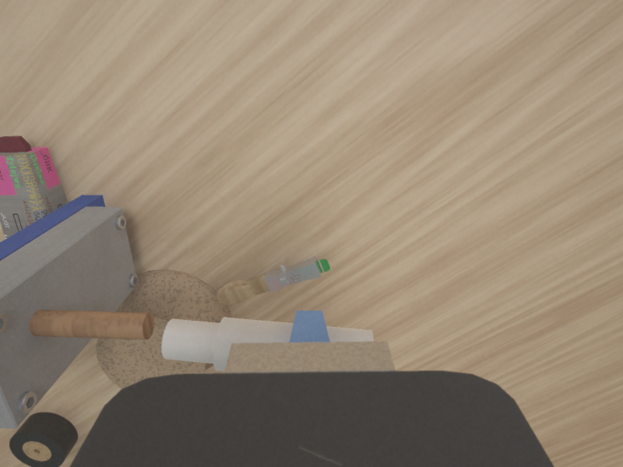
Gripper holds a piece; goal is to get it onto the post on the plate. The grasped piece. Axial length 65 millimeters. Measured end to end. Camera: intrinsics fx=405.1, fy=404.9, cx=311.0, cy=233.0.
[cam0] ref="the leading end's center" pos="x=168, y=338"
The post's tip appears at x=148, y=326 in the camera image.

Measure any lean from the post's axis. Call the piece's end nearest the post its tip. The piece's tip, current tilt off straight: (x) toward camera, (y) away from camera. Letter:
x

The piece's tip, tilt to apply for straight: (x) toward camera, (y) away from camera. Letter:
y

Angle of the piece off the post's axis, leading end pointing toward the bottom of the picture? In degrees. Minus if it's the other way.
-3.5

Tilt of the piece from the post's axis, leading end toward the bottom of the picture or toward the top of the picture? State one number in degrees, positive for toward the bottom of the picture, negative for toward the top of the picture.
-3.5

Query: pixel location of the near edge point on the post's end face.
x=142, y=325

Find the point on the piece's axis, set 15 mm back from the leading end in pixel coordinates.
x=214, y=342

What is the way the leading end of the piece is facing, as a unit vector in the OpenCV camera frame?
[-1.00, -0.09, 0.02]

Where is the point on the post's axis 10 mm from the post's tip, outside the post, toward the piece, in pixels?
x=178, y=327

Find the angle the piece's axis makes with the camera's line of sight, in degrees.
71.5°

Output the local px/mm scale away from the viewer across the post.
1.3

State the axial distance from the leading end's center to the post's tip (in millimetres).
7.3 mm

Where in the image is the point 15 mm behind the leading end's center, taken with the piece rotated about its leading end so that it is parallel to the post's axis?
x=214, y=340

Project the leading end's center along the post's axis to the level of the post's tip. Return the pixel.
x=146, y=337

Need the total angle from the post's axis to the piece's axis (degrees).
4.6°
